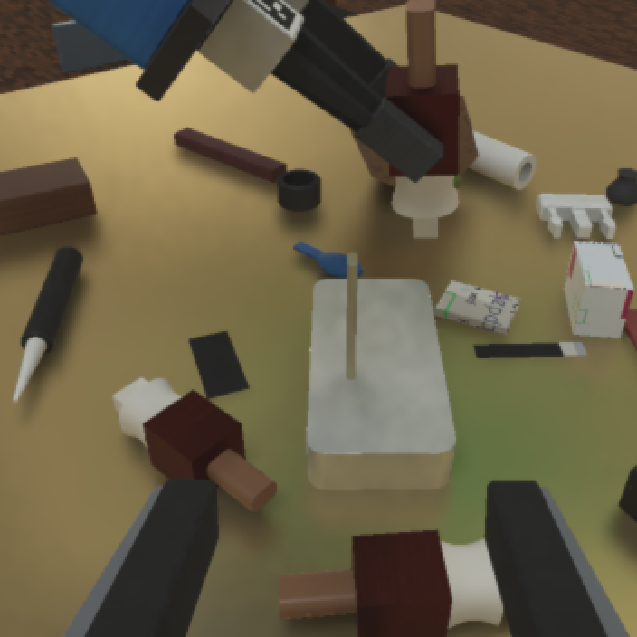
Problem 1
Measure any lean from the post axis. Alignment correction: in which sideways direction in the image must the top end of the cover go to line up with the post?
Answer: Right
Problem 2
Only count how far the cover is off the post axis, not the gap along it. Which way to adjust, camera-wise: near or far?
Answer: Near.
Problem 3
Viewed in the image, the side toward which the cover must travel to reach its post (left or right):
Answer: Left
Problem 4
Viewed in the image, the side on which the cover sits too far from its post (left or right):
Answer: Right
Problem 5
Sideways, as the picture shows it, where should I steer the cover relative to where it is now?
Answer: Further left
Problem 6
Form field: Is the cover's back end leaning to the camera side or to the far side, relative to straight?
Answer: The back end leans 2.9° to the camera side.
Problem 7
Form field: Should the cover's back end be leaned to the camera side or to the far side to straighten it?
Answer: The back end should be leaned 2.9° to the far side.
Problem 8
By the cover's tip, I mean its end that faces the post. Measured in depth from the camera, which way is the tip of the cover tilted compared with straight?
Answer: Away from the camera
